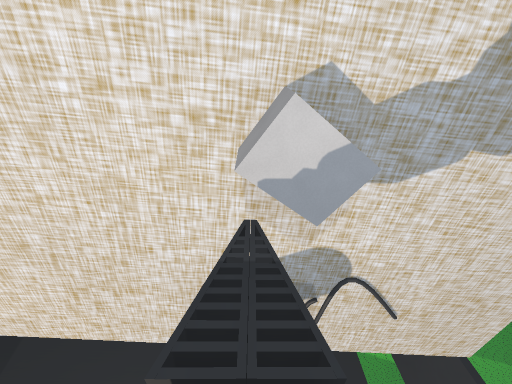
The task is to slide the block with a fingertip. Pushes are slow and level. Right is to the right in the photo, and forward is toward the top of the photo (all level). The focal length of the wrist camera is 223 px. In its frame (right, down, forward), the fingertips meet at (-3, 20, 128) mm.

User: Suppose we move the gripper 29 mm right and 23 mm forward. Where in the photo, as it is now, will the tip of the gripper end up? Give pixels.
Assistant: (305, 191)

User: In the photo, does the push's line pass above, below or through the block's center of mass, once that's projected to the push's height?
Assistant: Below it

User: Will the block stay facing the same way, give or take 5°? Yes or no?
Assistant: No
